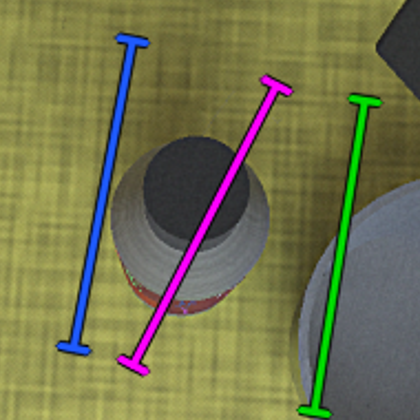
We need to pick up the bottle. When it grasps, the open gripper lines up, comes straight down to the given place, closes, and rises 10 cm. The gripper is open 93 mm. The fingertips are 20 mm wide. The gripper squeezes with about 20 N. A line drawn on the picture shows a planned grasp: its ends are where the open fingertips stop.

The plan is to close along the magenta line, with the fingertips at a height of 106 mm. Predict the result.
It's held firmly, and lifts cleanly.
